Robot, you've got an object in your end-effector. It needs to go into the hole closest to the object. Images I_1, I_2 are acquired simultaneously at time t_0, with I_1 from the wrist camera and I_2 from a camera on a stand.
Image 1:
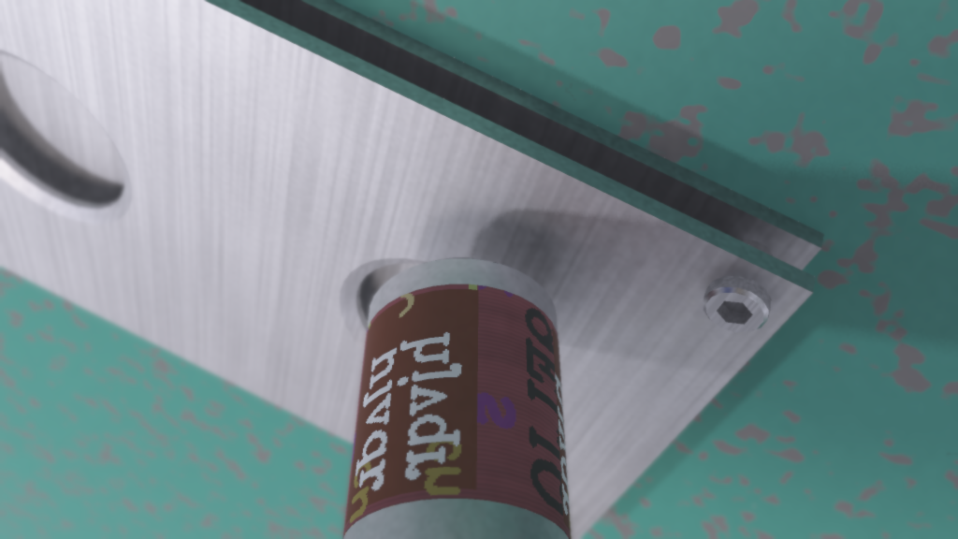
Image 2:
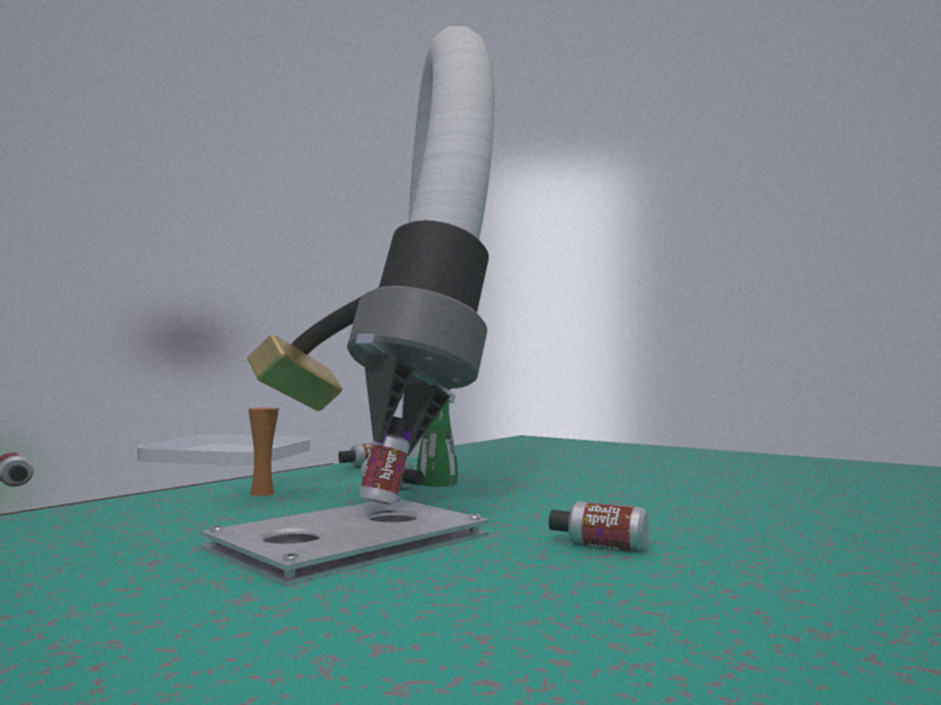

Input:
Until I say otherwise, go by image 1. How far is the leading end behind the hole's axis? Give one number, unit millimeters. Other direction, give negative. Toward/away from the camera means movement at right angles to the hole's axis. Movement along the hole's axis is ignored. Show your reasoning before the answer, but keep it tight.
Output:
Image 1: leading end at [463, 308], hole at [440, 341]
Image 2: leading end at [376, 501], hole at [393, 516]
Let g be the gap along the axis, d the offset away from image 1's camera, and s the offset to the right in image 1
s ≈ 0.5 mm
In image 1 it looks -4.6 mm out along the axis: 0.83 g + 0.55 d = -4.6
In image 2 it looks 8.5 mm out along the axis: 0.98 g - 0.17 d + 0.13 s = 8.5
Solving: g = 5.7 mm, d = -16.9 mm
Answer: -16.9

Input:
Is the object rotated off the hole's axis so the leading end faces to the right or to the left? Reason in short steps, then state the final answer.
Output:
Leading end at [463, 308]
20 mm back along its center line: [459, 458]
If it were straight, that would be at [389, 445]
The difference has a component of 67.6 px to the right
At about 9.65 px/mm, that's 67.6 / 9.65 = 7.0 mm
Its rear end leans asin(7.0 / 20) = 20° that way, so its leading end points to the left
Answer: Left

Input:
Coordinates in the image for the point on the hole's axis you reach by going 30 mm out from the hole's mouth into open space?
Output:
[337, 532]

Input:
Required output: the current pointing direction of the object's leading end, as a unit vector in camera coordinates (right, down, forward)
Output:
[0.01, -0.75, 0.66]

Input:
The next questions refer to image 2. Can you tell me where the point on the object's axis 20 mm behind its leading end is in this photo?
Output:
[385, 467]

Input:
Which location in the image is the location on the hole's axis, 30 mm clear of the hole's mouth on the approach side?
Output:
[394, 461]

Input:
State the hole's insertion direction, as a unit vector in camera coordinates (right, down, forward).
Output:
[-0.01, 1.00, -0.01]

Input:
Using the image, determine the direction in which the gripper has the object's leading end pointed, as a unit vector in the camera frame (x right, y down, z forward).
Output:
[-0.20, 0.92, -0.33]

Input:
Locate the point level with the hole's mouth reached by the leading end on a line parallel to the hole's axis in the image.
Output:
[376, 510]

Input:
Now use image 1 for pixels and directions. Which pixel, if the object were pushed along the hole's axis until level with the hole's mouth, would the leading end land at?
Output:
[480, 275]
